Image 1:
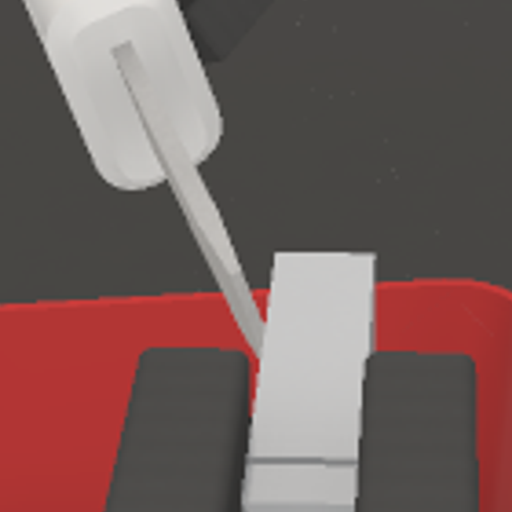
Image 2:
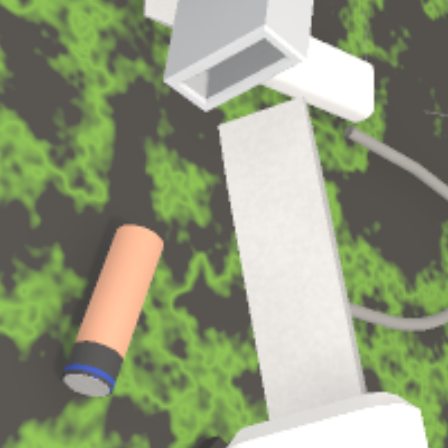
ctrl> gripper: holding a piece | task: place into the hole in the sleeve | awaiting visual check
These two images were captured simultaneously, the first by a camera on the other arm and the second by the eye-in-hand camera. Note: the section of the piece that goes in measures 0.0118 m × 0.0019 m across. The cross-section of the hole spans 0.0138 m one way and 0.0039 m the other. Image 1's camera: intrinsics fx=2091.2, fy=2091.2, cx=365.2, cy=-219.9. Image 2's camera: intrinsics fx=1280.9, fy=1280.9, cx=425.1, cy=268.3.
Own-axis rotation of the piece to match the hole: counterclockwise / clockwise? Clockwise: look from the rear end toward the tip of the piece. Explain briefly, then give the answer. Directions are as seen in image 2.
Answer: Across its tip, its midline runs from [220, 126] to [304, 97]
Matched to the hole, that would run from [228, 129] to [296, 93]
So it's rolled about 17° clockwise
So: counterclockwise

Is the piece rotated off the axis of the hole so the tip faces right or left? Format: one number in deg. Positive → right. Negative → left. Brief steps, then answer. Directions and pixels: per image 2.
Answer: Tip at [261, 112]
30 mm back along its center line: [305, 343]
If it were straight, that would be at [234, 321]
The difference has a component of 75.9 px right
At about 8.77 px/mm, that's 75.9 / 8.77 = 8.7 mm
Its rear end leans asin(8.7 / 30) = 17° that way, so its tip points left
So: -17

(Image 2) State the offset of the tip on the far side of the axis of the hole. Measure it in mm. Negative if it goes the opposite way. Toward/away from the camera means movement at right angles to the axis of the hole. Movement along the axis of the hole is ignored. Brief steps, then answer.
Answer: Image 2: tip at [261, 112], hole at [233, 72]
Image 1: tip at [258, 328], hole at [326, 347]
Let g be the gap along the axis, d the offset away from image 2's camera, and s the offset to the right in image 2
s ≈ 4.0 mm
In image 2 it looks 4.2 mm out along the axis: 0.76 g + 0.65 d - 0.01 s = 4.2
In image 1 it looks 0.9 mm out along the axis: 0.58 g - 0.66 d + 0.48 s = 0.9
Solving: g = 2.4 mm, d = 3.7 mm
So: +3.7

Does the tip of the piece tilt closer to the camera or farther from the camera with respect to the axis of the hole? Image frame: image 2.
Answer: closer
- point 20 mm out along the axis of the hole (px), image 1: [339, 207]
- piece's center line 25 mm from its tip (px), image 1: [177, 167]
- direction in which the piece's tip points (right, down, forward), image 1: [0.33, 0.34, -0.88]
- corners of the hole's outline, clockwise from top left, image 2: [183, 85], [264, 41], [286, 59], [205, 102]
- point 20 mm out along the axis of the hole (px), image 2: [214, 206]
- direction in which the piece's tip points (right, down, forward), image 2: [-0.21, -0.94, 0.27]
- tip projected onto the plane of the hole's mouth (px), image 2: [263, 96]
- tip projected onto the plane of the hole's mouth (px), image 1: [255, 347]
